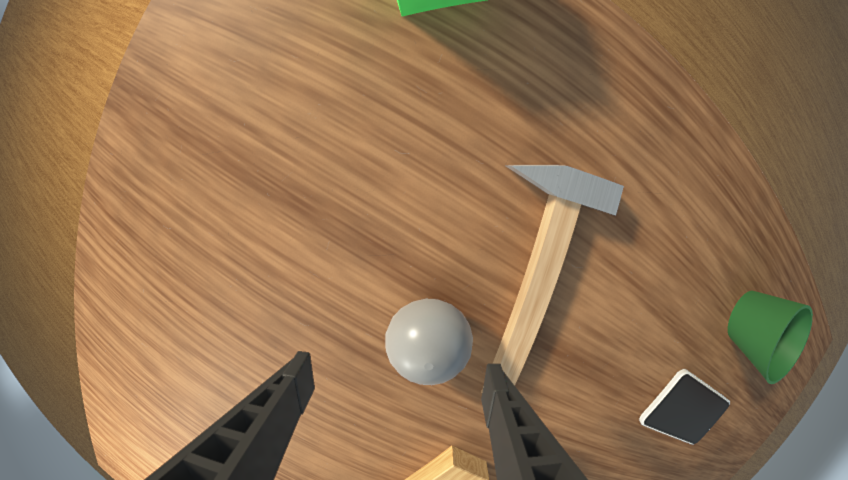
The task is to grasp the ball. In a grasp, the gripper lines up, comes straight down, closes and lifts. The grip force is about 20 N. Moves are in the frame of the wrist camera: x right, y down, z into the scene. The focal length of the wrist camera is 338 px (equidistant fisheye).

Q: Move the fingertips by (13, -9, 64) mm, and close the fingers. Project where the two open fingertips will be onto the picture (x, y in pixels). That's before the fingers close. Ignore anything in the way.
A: (365, 319) and (488, 325)

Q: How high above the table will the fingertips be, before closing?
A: 43 mm

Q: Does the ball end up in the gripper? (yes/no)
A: no

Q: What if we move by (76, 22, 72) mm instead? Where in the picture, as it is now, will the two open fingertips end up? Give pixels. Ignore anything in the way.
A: (466, 362) and (572, 360)

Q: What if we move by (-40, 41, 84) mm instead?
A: (300, 376) and (403, 387)
